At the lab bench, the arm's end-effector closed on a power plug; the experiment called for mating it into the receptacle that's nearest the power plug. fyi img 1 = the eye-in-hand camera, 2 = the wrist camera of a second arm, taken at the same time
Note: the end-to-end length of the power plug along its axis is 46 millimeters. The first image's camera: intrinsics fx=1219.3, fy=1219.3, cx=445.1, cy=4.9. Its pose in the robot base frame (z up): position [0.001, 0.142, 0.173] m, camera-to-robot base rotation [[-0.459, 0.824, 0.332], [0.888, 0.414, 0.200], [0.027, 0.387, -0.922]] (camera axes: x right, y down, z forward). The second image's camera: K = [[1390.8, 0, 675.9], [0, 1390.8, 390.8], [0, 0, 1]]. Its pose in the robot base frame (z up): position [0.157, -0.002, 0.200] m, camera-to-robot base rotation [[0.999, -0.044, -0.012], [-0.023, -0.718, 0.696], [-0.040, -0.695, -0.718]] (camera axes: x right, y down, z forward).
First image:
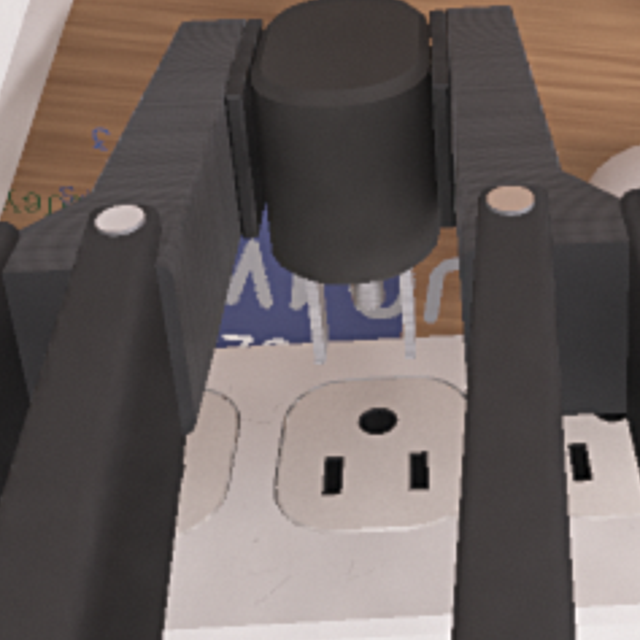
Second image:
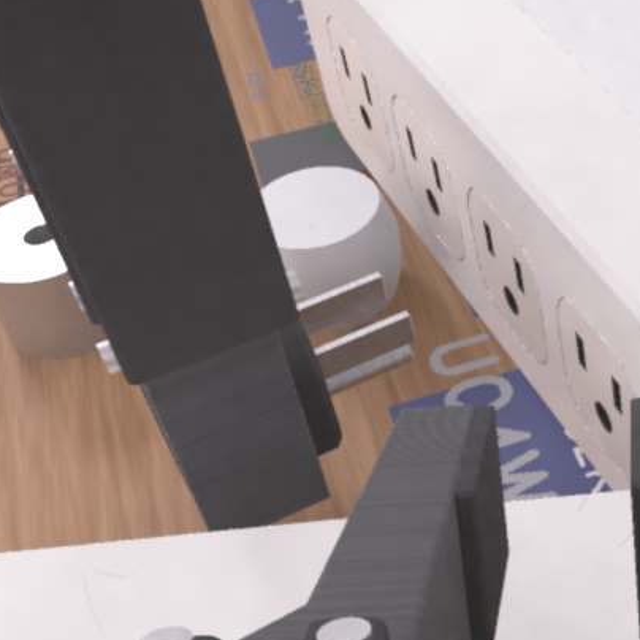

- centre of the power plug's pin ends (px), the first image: (367, 326)
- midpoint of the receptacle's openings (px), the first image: (376, 448)
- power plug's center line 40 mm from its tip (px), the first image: (345, 80)
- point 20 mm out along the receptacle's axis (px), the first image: (367, 341)
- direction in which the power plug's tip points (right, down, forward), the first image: [0.05, 0.92, 0.38]
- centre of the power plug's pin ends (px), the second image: (403, 325)
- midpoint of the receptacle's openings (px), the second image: (507, 277)
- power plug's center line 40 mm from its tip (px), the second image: (194, 414)
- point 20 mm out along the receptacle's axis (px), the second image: (410, 317)
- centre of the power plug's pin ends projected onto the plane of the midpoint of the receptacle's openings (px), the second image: (507, 282)
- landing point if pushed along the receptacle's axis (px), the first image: (377, 441)

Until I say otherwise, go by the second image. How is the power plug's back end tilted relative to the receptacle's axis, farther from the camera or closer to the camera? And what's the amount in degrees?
0°

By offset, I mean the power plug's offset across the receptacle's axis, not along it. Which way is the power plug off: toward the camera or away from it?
Away from the camera, 1 mm.

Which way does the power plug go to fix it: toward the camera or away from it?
Toward the camera, 1 mm.

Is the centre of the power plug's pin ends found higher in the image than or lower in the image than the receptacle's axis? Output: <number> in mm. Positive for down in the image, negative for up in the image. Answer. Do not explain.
1

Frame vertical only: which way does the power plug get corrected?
Toward the top

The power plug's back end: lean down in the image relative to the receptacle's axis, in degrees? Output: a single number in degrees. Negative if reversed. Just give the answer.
1
